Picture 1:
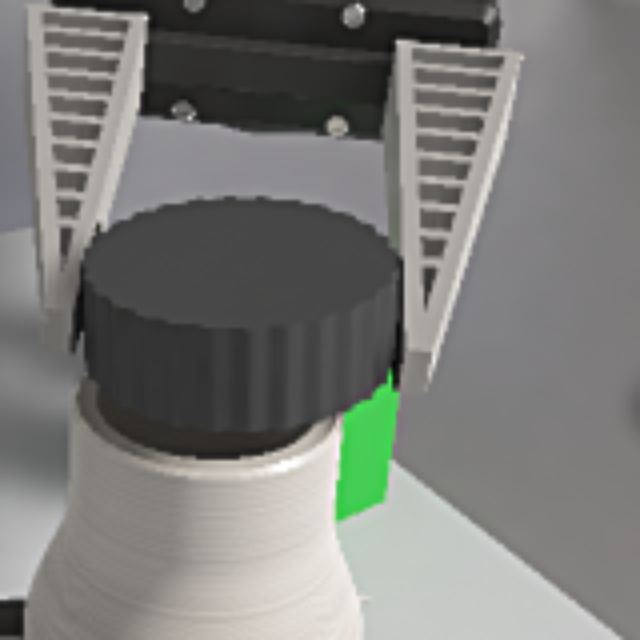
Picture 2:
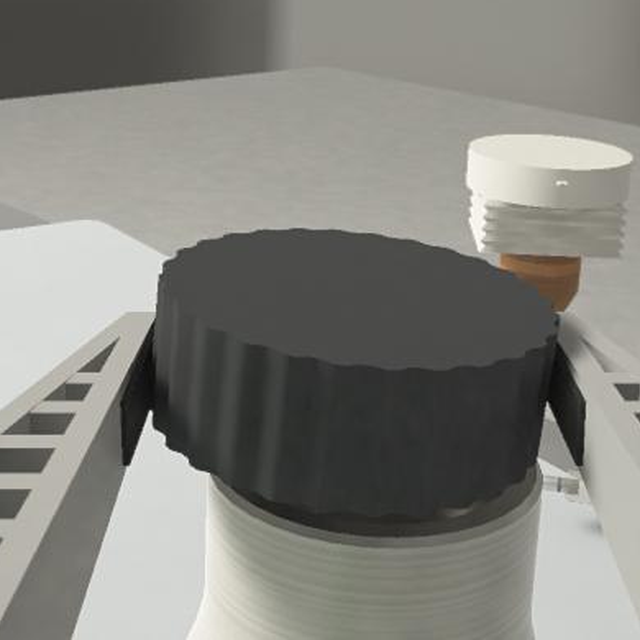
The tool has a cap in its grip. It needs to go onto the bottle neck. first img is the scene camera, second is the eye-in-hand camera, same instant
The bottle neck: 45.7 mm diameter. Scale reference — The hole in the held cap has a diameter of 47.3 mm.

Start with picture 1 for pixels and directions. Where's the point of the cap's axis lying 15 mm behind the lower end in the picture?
(238, 274)
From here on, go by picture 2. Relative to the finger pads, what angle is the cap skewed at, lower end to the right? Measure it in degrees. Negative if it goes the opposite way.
-6
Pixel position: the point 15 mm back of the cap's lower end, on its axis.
(356, 310)
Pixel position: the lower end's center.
(344, 415)
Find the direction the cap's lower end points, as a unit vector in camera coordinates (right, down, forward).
[-0.11, 0.96, 0.26]
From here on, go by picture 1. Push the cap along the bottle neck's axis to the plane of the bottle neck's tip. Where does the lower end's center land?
(235, 393)
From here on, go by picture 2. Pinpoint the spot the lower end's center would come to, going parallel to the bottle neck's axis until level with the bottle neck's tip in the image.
(341, 465)
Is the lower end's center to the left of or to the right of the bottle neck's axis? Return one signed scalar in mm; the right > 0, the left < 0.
-4.4
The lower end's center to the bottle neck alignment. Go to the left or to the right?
right
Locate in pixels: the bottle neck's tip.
(375, 455)
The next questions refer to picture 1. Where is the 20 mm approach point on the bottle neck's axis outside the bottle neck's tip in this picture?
(213, 294)
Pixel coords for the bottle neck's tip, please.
(206, 401)
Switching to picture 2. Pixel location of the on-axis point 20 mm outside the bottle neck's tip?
(383, 317)
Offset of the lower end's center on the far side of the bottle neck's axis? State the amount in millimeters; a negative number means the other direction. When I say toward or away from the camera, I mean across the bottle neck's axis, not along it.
-3.7
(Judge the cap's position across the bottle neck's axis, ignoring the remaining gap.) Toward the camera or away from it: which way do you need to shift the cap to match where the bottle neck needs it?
Away
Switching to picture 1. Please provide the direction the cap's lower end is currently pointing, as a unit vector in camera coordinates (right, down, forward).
[0.05, 0.87, 0.48]
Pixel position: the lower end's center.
(238, 355)
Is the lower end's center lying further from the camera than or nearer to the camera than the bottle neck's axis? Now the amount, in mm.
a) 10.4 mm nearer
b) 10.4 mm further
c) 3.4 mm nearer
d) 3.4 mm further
d
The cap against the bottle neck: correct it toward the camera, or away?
toward the camera
